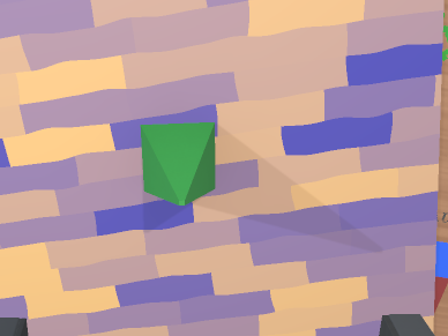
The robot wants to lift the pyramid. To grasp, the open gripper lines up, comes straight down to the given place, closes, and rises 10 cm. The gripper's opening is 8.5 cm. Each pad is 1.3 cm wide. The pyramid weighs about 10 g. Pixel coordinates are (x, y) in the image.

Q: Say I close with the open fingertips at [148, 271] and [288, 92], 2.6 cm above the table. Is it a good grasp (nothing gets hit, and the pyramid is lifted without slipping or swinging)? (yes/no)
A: no
